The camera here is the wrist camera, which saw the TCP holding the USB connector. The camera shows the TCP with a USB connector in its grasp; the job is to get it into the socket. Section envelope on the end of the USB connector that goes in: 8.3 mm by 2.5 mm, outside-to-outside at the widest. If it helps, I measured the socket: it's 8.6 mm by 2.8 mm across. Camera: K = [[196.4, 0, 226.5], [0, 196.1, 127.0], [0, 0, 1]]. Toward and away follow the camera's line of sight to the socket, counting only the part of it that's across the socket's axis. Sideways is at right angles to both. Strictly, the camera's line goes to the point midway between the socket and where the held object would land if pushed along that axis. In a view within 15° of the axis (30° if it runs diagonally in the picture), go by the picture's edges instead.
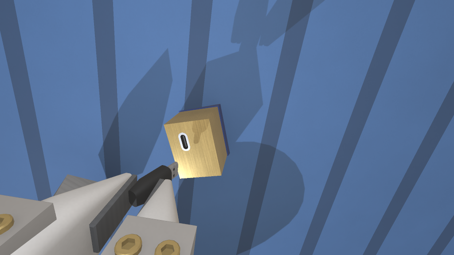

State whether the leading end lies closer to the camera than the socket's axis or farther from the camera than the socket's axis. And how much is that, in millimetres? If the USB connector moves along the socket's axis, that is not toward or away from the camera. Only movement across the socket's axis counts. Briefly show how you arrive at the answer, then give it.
Leading end at (176, 168), socket at (184, 141)
Gap along the axis ≈ 11.4 mm
Pushed straight in, it lands at (184, 157)
Its miss has a component of 12.6 px farther from the camera
Scale that way ≈ 1.55 px/mm
Offset = 12.6 / 1.55 = 8.1 mm
=> Farther, 8.1 mm

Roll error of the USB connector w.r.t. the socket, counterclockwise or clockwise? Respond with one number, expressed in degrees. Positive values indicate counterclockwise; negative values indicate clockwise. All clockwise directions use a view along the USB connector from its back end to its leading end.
-17
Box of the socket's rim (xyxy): [180, 134, 188, 149]
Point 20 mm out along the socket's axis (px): (169, 161)
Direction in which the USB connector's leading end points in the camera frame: [0.46, -0.30, 0.84]
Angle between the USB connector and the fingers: 24°
